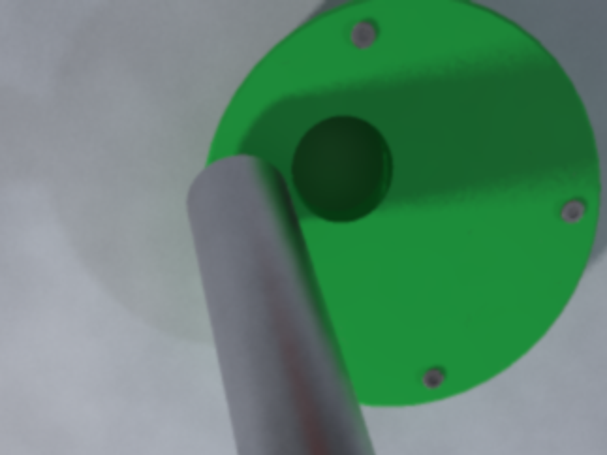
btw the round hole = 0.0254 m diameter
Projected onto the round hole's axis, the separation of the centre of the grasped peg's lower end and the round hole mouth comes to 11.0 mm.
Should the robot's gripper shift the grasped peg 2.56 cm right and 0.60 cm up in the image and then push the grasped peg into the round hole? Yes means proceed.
No. Tilt the grasped peg's tail end 11 degrees left and 29 degrees up in the image, pivoting on its tip. Then make that move, and slide it straight in.
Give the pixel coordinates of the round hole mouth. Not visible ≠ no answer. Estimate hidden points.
[342, 170]
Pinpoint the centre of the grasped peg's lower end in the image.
[238, 201]
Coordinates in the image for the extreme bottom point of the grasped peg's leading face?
[235, 243]
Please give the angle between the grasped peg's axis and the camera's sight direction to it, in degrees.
37 degrees
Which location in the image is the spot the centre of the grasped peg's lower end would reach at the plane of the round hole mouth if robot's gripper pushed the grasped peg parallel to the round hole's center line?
[240, 196]
